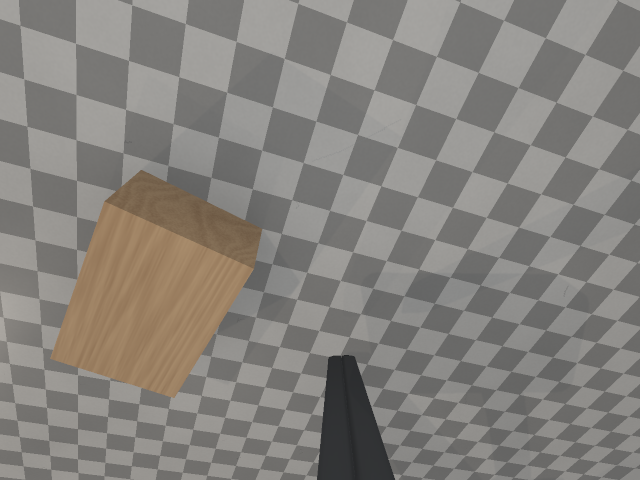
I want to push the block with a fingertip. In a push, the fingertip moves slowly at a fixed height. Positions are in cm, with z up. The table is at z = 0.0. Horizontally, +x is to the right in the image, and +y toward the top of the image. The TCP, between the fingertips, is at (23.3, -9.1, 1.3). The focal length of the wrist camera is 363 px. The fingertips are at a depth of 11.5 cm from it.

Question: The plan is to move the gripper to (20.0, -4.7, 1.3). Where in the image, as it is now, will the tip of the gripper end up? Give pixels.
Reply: (211, 246)

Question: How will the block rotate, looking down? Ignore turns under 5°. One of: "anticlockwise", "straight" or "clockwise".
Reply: anticlockwise
